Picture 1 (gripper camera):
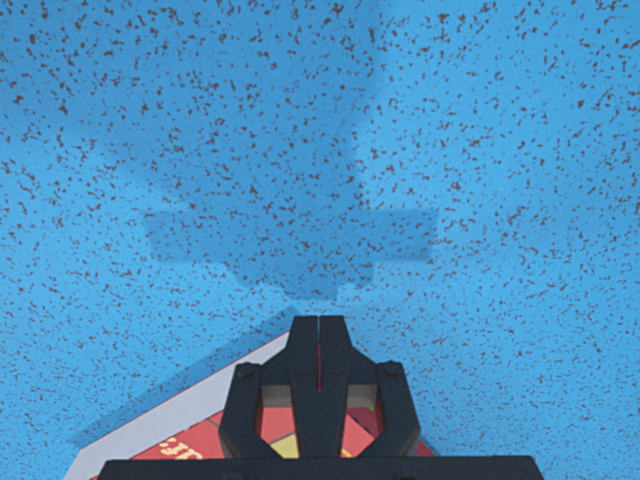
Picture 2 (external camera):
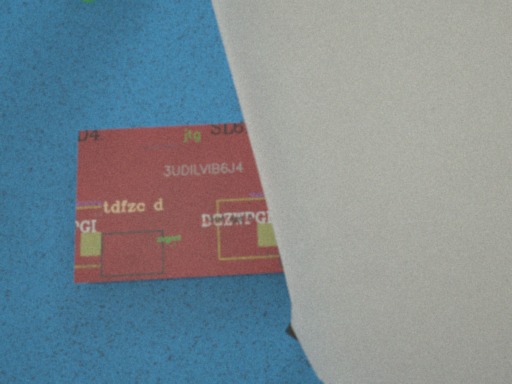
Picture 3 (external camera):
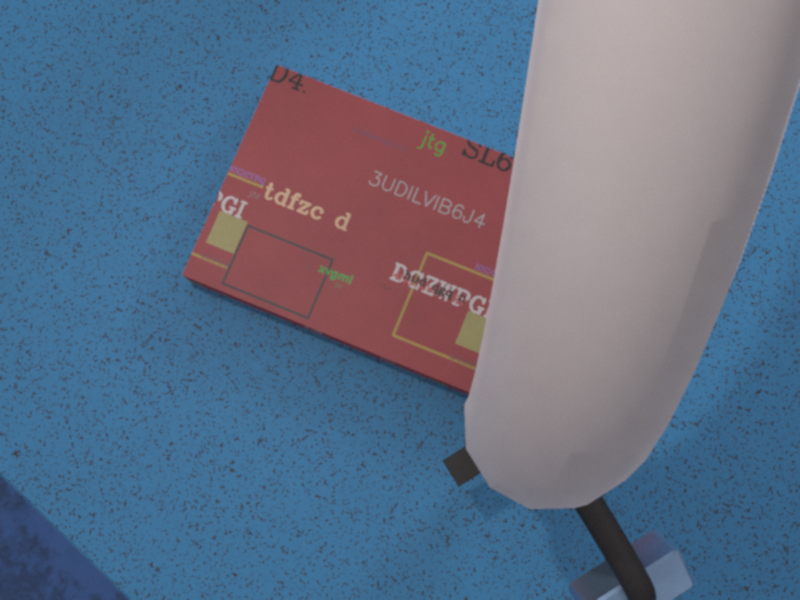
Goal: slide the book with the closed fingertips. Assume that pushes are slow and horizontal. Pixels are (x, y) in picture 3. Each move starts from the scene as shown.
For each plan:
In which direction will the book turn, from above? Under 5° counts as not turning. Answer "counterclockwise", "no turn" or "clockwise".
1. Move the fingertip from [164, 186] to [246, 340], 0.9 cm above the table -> counterclockwise
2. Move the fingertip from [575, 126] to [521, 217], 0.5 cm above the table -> clockwise
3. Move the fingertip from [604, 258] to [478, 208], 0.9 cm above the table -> counterclockwise
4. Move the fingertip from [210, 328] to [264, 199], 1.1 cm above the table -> clockwise
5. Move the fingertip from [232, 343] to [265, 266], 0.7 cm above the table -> clockwise
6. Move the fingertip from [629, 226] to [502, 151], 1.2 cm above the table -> counterclockwise
